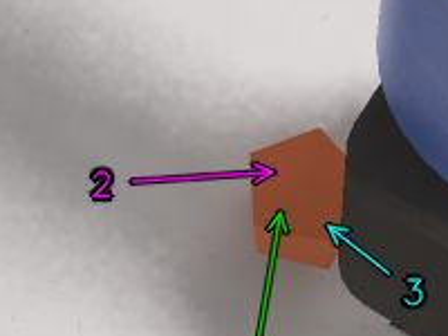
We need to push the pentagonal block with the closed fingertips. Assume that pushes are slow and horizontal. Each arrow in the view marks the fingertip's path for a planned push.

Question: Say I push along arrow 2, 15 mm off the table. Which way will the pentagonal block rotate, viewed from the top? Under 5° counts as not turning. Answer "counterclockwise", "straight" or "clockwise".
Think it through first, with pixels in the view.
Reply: The push goes from (132, 181) to (272, 172).
In the view, it goes mostly right.
The center of mass is at (304, 199).
The push's line passes above the center of mass.
Pushing right, above the center of mass, turns it clockwise.
Answer: clockwise
